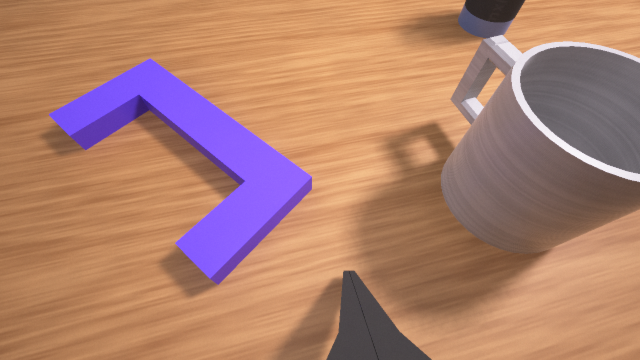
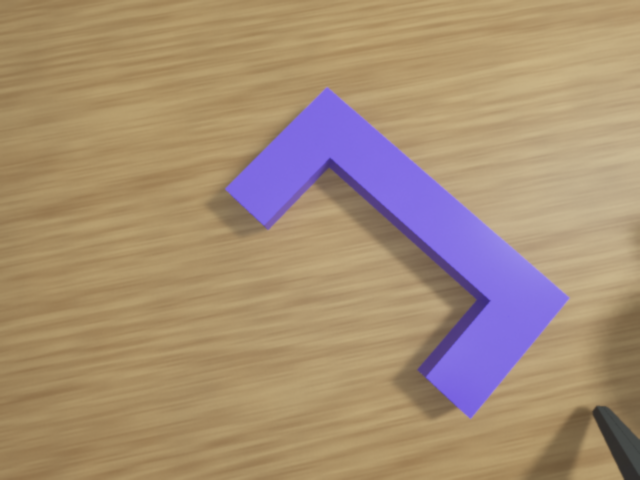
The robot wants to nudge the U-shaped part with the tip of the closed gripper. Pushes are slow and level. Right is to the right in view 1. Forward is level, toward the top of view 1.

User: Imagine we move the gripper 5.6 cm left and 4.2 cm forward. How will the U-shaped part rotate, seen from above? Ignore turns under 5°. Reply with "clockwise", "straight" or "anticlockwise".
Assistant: straight

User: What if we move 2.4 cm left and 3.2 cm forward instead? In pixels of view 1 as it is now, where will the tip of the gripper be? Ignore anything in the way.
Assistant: (304, 217)

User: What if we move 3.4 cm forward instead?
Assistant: (345, 215)

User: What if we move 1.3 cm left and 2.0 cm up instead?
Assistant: (324, 264)

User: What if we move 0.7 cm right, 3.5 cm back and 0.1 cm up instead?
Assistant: (366, 353)
